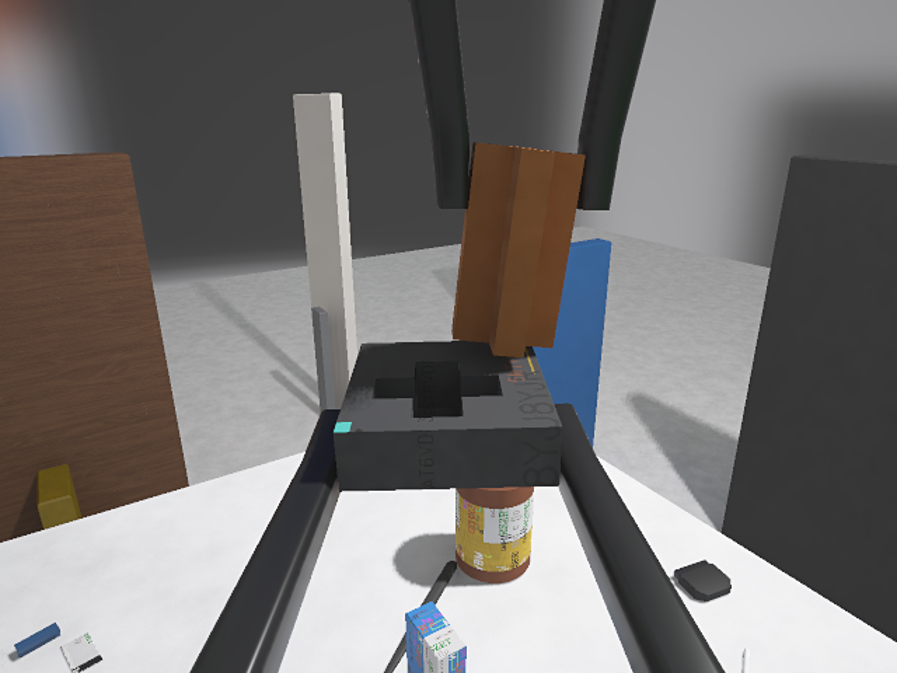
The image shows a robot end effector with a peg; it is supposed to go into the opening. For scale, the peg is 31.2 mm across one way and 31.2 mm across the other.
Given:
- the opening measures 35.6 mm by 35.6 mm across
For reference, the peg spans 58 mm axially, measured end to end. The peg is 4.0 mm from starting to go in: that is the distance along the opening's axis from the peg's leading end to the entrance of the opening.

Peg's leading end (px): (501, 339)
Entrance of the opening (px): (437, 386)
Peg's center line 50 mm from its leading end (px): (524, 176)
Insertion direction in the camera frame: [0.02, 0.93, 0.36]
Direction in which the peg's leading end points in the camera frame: [-0.11, 0.94, 0.31]
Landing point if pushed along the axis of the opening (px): (501, 351)

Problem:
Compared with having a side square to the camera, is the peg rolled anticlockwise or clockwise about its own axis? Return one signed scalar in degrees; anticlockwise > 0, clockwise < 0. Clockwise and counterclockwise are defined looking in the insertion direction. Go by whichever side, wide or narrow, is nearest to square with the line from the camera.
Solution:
10

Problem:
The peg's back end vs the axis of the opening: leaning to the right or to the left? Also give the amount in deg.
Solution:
Right, 7 degrees

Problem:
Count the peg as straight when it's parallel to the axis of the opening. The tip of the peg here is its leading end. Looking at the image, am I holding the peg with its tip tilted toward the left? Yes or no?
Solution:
Yes

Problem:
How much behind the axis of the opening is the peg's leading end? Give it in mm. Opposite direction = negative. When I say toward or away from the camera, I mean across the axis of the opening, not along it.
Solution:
26

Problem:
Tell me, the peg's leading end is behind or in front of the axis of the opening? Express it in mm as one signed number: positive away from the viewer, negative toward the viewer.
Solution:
26

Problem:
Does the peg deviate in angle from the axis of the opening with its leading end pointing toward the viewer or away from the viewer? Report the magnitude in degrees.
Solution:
Toward, 3 degrees

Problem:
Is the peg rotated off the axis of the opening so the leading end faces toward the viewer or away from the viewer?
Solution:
Toward
